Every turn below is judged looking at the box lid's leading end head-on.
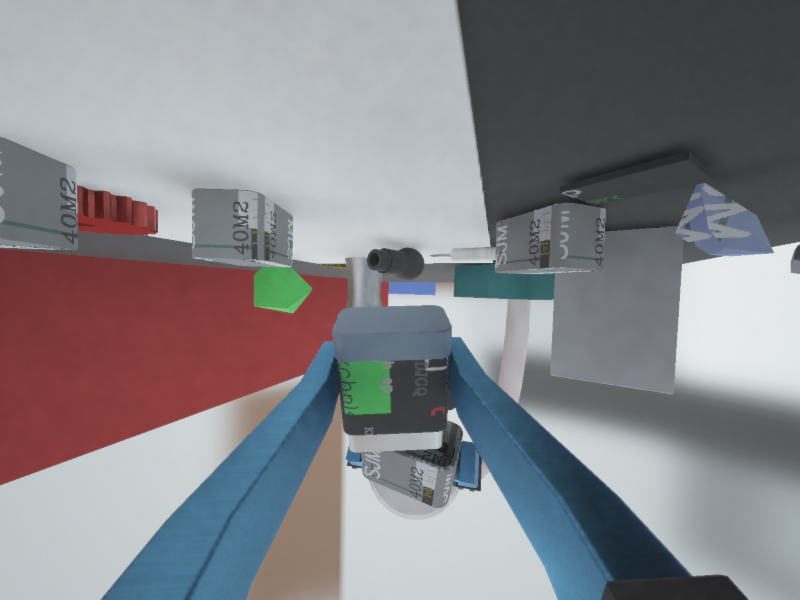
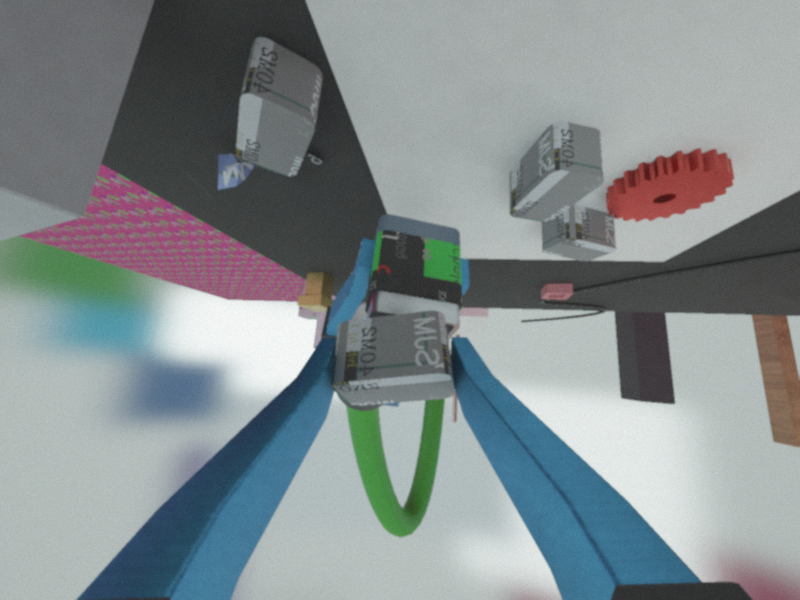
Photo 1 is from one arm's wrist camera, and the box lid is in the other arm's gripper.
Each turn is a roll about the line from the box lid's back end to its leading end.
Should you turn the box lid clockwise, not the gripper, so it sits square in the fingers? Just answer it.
No
